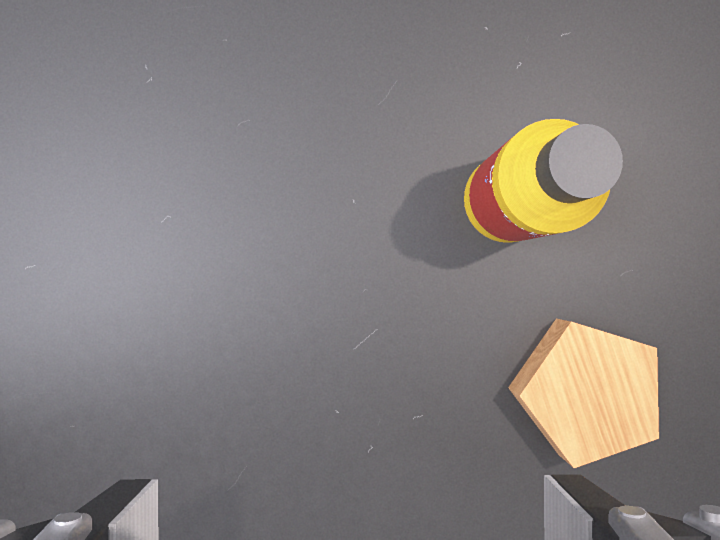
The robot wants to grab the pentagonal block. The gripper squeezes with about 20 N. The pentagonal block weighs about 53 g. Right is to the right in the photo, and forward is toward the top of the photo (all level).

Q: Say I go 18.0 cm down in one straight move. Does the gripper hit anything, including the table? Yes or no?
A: No
